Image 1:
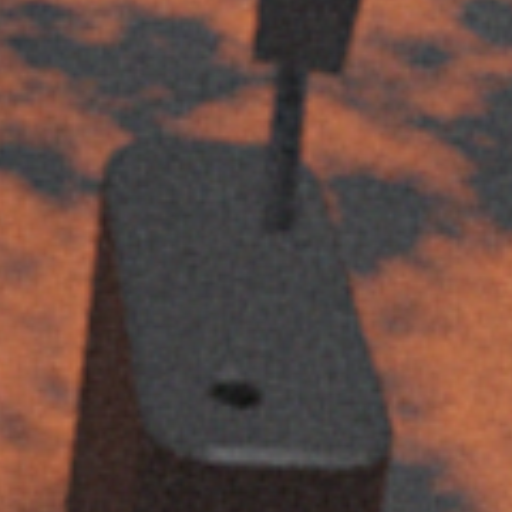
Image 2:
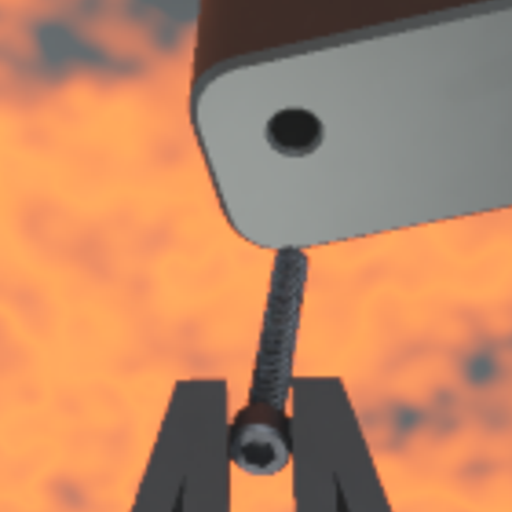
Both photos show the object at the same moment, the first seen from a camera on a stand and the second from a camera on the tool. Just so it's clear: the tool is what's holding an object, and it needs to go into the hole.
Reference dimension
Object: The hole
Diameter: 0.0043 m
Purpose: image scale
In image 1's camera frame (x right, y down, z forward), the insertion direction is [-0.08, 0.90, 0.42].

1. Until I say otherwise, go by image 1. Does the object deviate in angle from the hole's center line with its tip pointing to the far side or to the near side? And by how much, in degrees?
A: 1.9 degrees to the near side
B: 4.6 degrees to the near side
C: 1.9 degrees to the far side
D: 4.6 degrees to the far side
D
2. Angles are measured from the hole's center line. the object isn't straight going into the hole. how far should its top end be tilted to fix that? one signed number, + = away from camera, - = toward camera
+4.6°
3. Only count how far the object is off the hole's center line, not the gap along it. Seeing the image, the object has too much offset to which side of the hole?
The right
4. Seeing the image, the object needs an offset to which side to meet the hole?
The left
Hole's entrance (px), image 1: [236, 390]
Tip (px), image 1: [277, 228]
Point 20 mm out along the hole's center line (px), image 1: [266, 190]
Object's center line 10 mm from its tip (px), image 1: [287, 127]
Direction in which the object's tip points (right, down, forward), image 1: [-0.02, 0.87, 0.49]
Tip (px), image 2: [291, 259]
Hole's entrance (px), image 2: [294, 132]
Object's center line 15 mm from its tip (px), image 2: [272, 375]
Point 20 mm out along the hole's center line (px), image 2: [291, 272]
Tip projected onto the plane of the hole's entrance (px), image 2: [294, 145]
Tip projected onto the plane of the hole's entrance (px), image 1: [252, 393]
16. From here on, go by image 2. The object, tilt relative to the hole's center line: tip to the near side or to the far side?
Far side
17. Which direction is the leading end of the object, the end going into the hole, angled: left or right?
right
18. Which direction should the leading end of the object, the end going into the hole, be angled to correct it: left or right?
left
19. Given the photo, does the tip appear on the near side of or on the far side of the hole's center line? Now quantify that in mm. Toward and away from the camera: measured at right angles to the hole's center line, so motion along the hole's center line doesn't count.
Far side, 1.3 mm
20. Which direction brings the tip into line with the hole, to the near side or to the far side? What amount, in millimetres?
Near side, 1.3 mm
